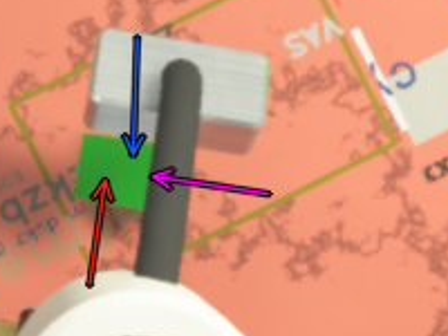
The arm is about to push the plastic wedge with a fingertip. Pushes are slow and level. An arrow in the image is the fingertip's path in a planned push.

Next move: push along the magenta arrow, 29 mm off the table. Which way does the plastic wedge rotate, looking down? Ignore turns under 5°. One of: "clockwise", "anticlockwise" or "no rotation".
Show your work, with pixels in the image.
The push goes from (268, 193) to (153, 176).
In the image, it goes mostly left.
The center of mass is at (132, 173). Projected to the push's height, it's at (136, 174).
The push's line passes through the center of mass.
Pushing left, through the center of mass, slides it with almost no turn.
Answer: no rotation
